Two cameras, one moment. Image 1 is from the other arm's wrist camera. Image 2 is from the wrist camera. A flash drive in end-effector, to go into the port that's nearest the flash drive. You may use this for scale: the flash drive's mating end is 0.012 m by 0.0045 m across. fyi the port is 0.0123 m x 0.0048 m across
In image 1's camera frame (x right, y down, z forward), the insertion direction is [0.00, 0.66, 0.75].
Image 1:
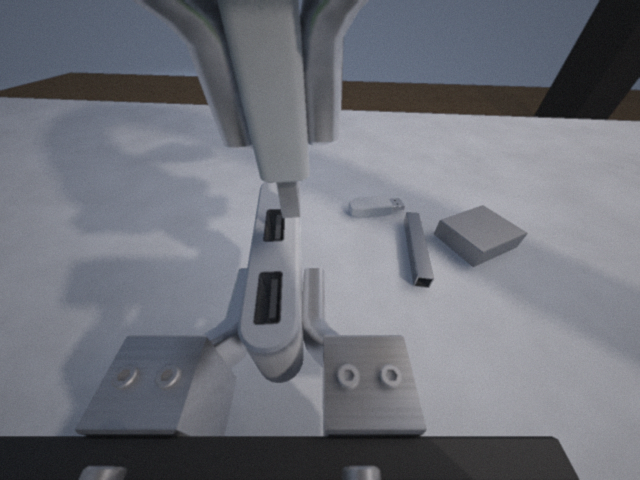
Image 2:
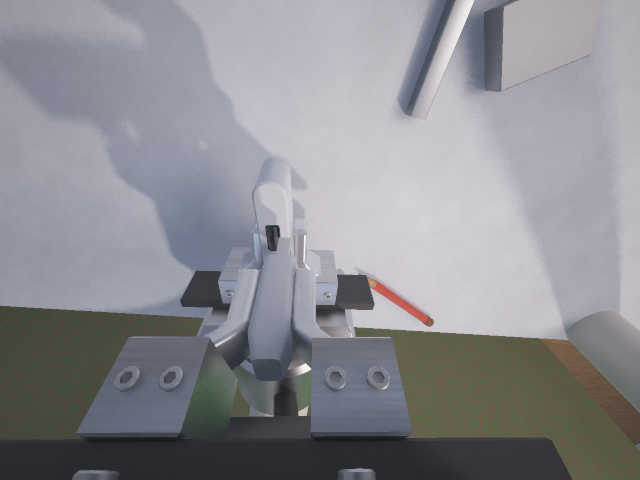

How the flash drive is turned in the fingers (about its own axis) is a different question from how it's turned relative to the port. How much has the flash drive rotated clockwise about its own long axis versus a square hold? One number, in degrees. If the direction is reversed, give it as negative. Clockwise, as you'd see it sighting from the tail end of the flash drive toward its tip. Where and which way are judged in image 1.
0.0
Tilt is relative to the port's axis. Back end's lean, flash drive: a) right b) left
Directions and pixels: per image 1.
b
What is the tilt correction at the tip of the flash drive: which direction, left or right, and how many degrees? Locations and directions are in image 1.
Left, 1.8°
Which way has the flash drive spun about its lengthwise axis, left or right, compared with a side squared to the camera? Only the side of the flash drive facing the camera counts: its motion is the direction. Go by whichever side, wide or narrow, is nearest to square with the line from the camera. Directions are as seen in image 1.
Left
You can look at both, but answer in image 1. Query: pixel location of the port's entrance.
[274, 224]
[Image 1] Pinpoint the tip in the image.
[292, 202]
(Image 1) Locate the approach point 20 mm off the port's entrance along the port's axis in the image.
[263, 159]
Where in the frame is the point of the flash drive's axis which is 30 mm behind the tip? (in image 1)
[272, 65]
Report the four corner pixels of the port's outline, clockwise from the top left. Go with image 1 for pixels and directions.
[267, 210], [284, 209], [282, 240], [264, 240]
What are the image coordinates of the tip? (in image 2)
[285, 249]
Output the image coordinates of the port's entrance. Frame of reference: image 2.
[273, 238]
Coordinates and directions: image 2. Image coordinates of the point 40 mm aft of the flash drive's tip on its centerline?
[270, 350]
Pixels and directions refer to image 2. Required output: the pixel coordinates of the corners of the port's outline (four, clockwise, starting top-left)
[265, 226], [278, 225], [281, 249], [269, 250]
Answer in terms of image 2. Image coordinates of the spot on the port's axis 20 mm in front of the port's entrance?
[267, 274]
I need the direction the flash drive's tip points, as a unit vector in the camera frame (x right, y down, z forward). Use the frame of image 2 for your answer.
[-0.01, -0.63, 0.78]
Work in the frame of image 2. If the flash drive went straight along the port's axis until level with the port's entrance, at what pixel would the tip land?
[287, 237]
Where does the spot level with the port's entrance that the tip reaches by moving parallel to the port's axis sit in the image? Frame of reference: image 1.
[294, 223]
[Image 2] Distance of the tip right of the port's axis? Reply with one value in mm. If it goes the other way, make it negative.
5
